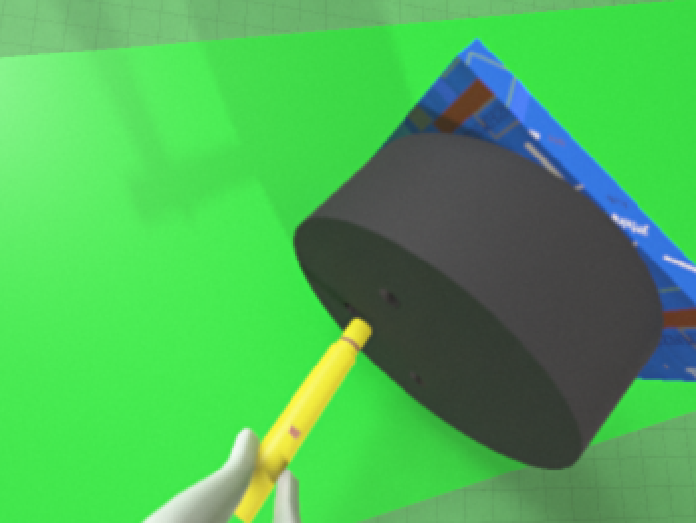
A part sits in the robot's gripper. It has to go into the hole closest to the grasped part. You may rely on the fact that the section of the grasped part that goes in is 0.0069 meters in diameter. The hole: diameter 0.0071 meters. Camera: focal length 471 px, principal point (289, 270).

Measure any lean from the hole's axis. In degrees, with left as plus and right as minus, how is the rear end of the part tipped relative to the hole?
-8°
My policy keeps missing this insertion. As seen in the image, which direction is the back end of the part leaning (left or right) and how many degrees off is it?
Right, 8 degrees
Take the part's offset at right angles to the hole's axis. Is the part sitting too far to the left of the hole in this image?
No
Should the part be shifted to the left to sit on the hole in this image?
Yes
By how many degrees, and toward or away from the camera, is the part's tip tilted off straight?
10 degrees, away from the camera.
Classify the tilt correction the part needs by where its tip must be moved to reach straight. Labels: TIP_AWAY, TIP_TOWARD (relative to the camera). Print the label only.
TIP_TOWARD
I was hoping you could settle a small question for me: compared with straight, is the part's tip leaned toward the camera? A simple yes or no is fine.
No
